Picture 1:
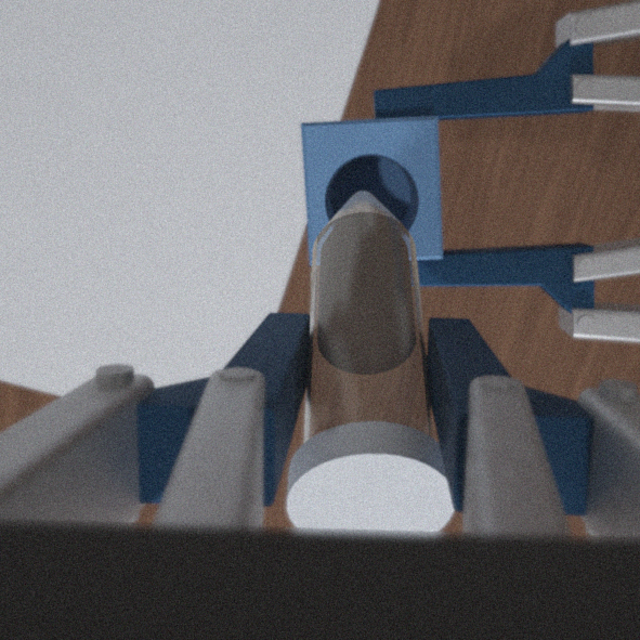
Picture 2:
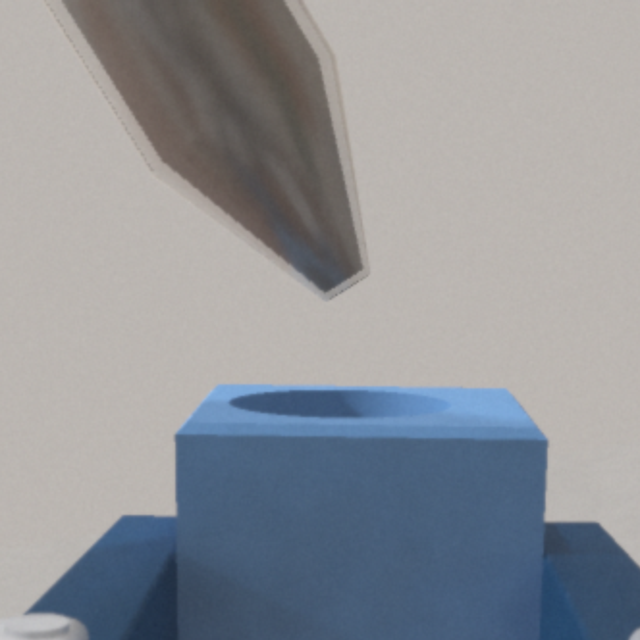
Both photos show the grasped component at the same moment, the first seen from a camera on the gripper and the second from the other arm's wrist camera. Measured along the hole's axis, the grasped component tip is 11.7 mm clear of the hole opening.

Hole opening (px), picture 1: (371, 201)
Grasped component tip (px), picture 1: (363, 201)
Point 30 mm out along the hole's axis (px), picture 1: (373, 207)
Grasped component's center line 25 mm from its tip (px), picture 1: (364, 269)
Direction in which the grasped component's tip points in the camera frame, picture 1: [-0.03, -0.68, 0.73]
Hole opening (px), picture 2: (340, 402)
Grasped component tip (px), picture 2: (348, 287)
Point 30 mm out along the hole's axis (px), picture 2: (343, 100)
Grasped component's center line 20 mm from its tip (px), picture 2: (243, 116)
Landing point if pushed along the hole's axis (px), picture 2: (346, 400)
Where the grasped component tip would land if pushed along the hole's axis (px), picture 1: (363, 199)
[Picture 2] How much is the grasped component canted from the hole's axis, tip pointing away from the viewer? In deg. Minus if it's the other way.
-1
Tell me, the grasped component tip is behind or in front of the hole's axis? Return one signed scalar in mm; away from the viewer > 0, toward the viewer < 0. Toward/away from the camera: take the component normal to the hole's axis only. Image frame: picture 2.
2.1
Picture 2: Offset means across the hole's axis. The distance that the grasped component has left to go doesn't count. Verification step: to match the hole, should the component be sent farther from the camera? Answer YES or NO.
NO
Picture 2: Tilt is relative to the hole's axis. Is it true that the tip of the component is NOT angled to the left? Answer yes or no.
yes
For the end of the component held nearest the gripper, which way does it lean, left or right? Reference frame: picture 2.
left
